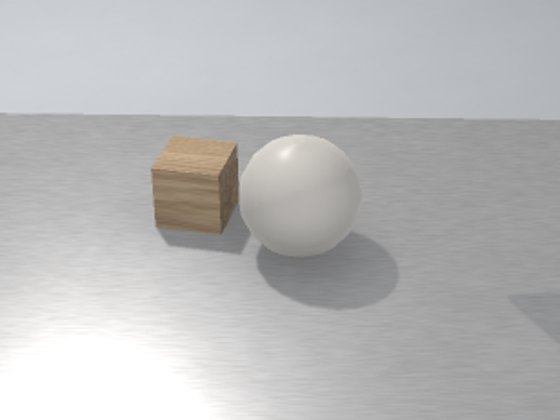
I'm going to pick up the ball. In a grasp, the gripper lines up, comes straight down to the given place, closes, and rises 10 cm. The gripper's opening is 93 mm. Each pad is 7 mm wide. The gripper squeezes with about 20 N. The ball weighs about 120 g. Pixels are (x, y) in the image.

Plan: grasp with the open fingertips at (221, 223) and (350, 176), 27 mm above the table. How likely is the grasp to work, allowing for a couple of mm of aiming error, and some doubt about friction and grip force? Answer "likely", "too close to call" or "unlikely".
likely
